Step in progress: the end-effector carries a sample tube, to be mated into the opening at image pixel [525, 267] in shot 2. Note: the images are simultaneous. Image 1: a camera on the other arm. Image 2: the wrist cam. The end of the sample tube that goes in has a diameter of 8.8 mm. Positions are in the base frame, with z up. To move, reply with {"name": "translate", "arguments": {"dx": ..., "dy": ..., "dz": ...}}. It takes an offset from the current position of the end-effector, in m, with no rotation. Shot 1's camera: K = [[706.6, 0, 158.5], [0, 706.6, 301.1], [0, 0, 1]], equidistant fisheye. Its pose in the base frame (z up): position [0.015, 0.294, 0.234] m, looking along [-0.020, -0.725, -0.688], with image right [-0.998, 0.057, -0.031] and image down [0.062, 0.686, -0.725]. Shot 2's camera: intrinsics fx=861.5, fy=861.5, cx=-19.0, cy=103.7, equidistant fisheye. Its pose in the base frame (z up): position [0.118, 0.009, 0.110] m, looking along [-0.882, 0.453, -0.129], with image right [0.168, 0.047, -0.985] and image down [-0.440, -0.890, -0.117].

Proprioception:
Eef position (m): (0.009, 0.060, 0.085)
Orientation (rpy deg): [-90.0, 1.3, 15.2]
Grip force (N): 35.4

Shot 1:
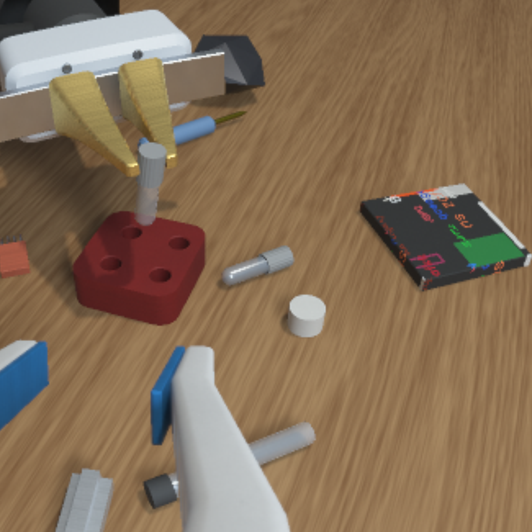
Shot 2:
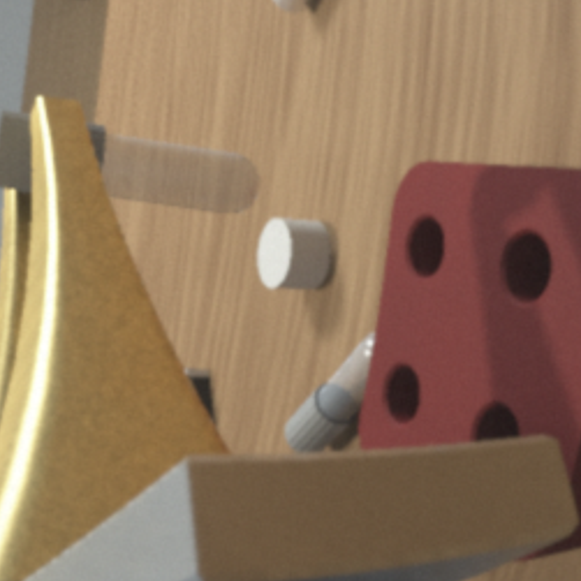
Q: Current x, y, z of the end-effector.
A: (0.009, 0.060, 0.085)
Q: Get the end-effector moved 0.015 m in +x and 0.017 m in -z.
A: {"name": "translate", "arguments": {"dx": 0.015, "dy": 0.000, "dz": -0.017}}
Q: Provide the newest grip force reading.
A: 35.4 N
